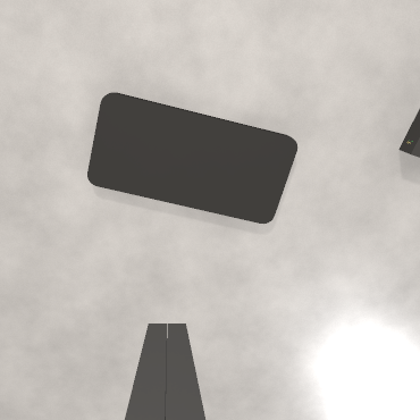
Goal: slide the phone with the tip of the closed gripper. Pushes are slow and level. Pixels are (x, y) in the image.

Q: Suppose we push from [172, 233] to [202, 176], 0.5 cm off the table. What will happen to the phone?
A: It slides, and turns counterclockwise by about 20° (seen from above).
